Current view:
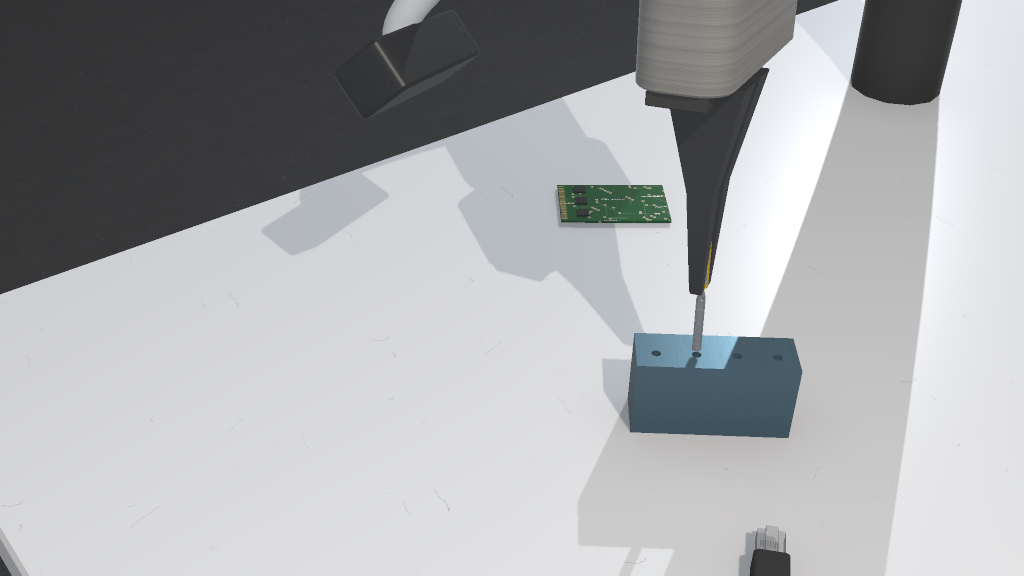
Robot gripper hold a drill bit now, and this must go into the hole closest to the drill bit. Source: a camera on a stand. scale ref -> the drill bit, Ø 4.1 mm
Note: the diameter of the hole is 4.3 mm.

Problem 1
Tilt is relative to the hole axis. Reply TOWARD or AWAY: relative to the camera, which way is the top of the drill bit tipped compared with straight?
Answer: AWAY
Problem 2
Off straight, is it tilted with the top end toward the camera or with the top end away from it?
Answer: Top away
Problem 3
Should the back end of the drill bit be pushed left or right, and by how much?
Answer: Right, 3°
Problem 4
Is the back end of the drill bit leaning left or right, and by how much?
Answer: Left, 3°
